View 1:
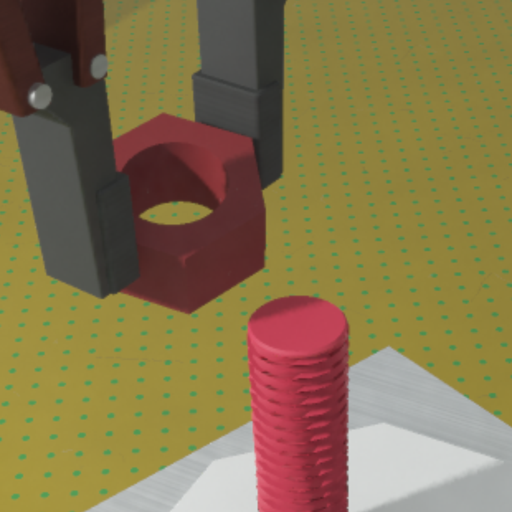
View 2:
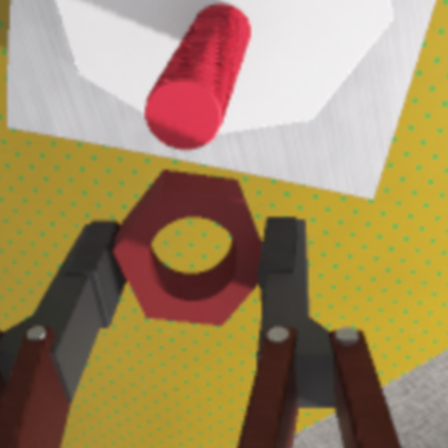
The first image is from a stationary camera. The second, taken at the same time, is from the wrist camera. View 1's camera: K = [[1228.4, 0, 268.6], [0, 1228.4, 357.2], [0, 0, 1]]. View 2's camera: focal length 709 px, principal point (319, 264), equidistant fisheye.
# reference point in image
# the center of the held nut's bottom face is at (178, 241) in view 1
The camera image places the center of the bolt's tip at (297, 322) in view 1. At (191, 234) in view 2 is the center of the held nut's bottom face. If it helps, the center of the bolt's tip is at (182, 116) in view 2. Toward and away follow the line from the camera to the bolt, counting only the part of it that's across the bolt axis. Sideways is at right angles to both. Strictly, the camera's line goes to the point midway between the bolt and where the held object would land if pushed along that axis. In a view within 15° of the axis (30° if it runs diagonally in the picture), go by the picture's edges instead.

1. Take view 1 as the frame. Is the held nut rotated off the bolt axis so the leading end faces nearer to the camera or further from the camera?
further
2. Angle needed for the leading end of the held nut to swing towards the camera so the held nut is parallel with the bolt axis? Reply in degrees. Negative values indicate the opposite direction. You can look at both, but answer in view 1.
18
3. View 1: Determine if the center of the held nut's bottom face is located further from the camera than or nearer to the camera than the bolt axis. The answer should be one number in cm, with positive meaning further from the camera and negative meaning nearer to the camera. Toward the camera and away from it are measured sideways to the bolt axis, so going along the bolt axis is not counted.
2.22
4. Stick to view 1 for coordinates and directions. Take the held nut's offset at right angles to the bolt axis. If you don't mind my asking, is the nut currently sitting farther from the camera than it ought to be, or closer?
farther
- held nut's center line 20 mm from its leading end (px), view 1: (173, 183)
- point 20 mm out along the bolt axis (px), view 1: (295, 248)
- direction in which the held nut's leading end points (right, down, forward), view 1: [-0.01, 0.57, 0.82]
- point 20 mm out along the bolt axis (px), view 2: (168, 147)
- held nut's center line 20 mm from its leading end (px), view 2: (193, 259)
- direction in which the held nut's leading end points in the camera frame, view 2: [-0.19, -0.38, 0.90]
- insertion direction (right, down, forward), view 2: [0.02, -0.59, 0.80]
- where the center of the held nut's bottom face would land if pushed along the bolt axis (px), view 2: (196, 216)
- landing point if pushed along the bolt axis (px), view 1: (181, 275)
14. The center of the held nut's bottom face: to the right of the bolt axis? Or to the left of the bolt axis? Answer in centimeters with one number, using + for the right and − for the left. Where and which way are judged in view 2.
1.44
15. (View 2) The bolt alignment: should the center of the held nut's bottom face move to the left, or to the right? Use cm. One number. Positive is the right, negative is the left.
-1.44
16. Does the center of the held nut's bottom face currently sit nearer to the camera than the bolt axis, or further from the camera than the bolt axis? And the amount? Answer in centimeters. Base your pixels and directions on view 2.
further, 3.14 cm
